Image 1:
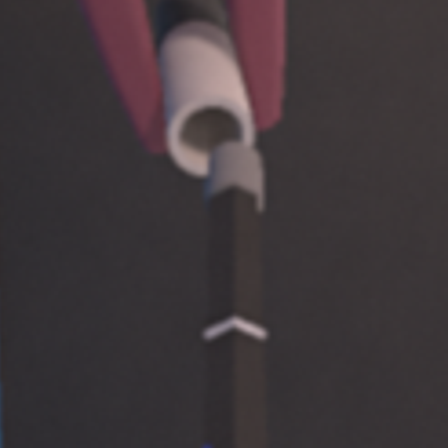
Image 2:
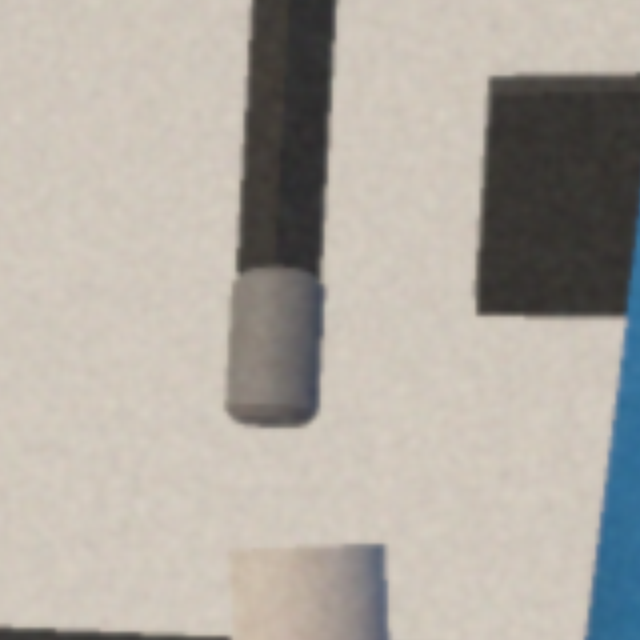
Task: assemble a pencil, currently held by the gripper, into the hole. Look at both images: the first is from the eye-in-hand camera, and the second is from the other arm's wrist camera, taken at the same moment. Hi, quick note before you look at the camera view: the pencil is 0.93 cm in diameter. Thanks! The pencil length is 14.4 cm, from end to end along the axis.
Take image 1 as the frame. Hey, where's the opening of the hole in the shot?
(211,136)

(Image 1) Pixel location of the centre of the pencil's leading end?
(234,162)

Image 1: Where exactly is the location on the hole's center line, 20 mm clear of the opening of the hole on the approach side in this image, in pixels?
(220,185)

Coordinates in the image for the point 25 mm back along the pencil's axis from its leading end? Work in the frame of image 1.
(234,243)

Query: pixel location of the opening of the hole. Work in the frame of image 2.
(306,546)

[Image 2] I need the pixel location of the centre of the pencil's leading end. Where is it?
(271,422)

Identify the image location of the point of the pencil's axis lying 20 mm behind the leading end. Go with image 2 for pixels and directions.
(282,221)

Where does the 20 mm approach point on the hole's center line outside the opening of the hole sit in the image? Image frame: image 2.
(298,343)

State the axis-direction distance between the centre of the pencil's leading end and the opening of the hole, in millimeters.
12.4

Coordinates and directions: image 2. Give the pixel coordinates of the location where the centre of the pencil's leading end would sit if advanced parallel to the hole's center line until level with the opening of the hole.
(276,548)

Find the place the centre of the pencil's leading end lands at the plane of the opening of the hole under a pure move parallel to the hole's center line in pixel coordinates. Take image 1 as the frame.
(227,133)

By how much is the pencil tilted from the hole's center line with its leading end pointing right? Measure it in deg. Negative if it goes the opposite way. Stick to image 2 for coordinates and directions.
-6

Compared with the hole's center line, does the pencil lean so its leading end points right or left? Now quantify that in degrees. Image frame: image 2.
6° left

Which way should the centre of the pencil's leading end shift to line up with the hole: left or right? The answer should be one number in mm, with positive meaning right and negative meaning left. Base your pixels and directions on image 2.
3.0

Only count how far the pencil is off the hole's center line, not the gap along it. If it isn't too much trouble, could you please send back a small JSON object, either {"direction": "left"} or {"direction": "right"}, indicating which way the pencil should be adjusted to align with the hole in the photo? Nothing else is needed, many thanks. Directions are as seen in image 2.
{"direction": "right"}

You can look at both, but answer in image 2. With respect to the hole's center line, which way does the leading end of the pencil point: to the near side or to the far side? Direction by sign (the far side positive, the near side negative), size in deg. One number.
-5

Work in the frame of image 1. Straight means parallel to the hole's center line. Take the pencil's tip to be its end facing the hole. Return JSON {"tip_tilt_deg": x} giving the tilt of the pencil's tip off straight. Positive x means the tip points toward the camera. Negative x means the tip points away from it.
{"tip_tilt_deg": 4}
